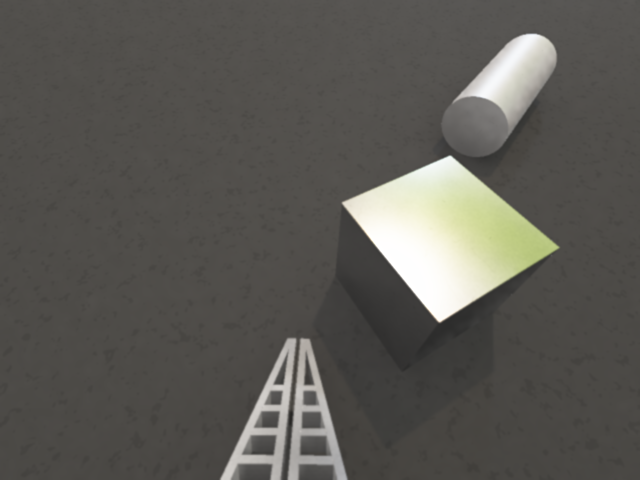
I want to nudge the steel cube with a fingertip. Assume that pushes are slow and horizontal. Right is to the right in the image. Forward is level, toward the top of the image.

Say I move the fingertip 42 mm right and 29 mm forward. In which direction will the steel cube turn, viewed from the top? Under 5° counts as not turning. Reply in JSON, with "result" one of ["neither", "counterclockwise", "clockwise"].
{"result": "clockwise"}
